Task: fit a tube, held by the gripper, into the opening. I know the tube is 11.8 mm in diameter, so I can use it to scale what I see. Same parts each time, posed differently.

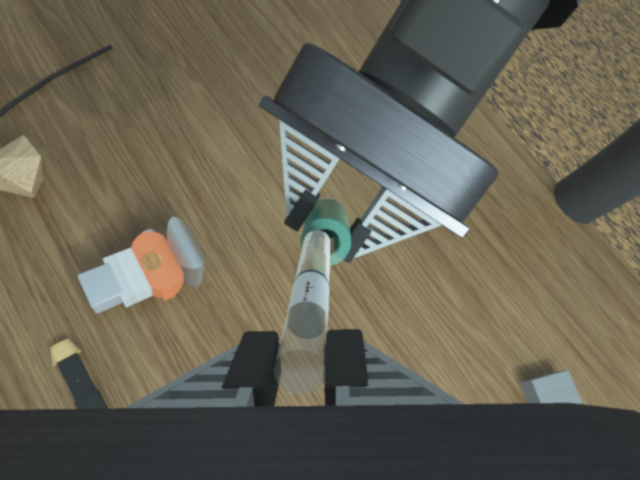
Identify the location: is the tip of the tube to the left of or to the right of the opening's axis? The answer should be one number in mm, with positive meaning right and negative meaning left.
-3.9

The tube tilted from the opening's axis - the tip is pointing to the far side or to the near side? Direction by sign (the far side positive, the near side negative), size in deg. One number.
0

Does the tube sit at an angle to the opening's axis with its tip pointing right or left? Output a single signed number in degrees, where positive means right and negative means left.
0

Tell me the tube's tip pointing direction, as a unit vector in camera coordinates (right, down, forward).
[0.03, -0.30, 0.95]

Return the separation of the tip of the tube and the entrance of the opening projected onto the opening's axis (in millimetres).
7.0

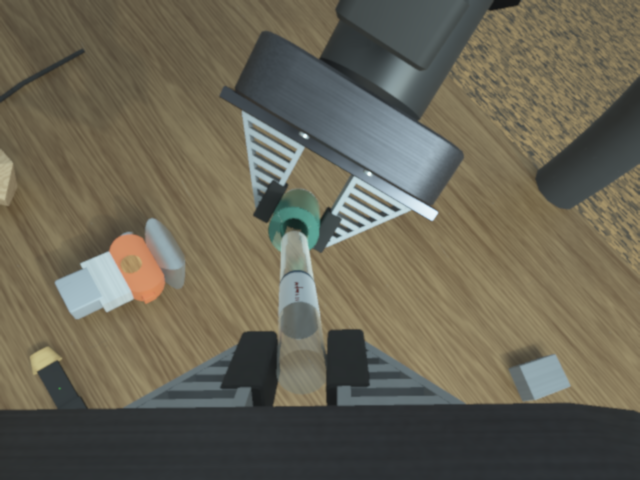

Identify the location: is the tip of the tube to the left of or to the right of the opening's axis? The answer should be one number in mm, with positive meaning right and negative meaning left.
+1.5

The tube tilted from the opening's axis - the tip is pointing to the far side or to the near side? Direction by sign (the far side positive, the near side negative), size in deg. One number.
+1

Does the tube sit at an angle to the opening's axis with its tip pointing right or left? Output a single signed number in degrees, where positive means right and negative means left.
-5

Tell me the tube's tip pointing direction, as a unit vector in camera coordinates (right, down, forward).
[-0.08, -0.30, 0.95]

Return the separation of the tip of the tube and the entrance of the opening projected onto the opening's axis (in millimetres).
6.9

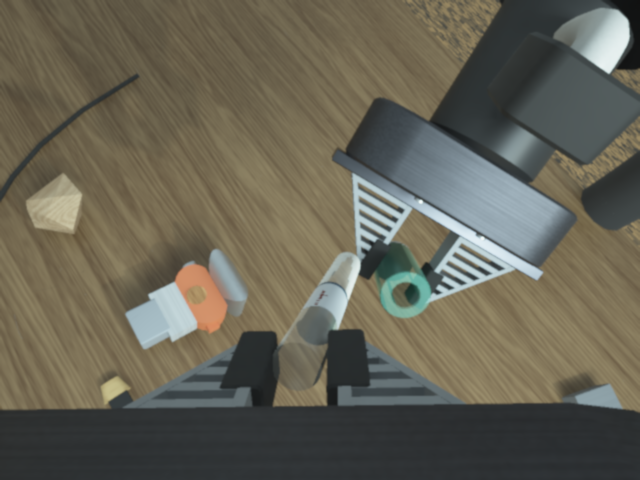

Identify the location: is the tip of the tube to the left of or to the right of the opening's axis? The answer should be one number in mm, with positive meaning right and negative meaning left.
-22.1

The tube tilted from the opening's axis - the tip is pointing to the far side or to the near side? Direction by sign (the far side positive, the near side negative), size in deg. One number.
+9

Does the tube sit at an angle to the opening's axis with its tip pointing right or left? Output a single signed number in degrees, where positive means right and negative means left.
+7

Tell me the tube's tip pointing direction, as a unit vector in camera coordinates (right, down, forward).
[0.19, -0.18, 0.96]

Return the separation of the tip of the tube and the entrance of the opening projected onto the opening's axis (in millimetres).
1.2

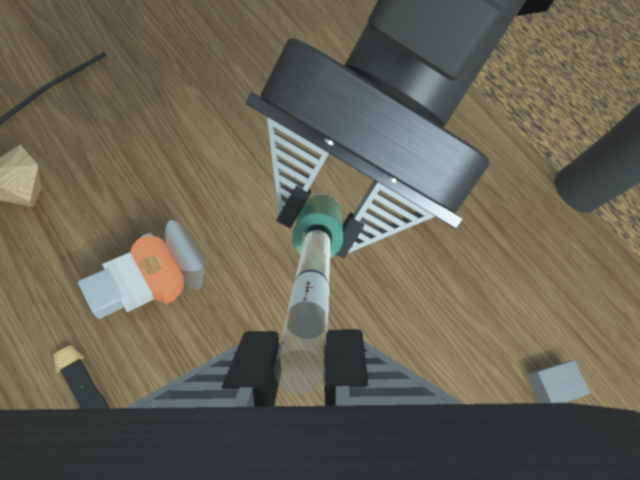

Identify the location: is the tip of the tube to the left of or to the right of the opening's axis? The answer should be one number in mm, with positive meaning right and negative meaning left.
0.0

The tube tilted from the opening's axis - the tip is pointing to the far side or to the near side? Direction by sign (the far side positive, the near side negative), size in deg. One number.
0

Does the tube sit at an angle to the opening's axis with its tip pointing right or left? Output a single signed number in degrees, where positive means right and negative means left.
0

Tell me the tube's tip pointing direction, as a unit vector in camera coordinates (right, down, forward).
[0.03, -0.30, 0.95]

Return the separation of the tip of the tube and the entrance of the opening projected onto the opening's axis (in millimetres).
6.8

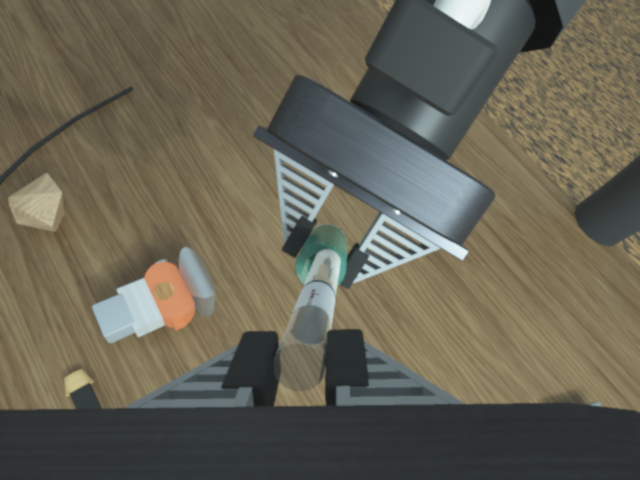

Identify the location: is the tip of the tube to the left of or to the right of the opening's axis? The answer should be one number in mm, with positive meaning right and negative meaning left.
+2.4

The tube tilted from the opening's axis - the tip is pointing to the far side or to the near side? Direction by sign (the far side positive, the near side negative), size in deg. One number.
+2

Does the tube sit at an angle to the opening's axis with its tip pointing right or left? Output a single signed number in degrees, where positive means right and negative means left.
+1

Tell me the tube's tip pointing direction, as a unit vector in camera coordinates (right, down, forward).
[0.09, -0.20, 0.98]

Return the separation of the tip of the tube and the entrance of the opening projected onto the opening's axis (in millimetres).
3.1

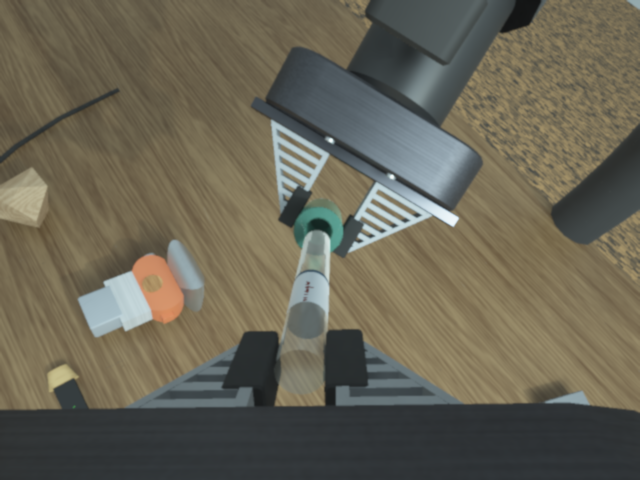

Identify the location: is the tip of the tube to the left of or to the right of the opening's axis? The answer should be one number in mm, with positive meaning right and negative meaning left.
0.0

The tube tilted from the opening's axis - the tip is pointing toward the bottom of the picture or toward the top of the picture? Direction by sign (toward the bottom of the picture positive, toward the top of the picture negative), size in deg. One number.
-7

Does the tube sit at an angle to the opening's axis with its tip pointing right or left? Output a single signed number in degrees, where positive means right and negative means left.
0

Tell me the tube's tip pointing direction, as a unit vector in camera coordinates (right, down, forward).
[0.03, -0.30, 0.95]

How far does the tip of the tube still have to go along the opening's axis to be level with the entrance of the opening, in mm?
Unclear from nearly end-on: roughly 5 to 25 mm. A look from the side would settle it.
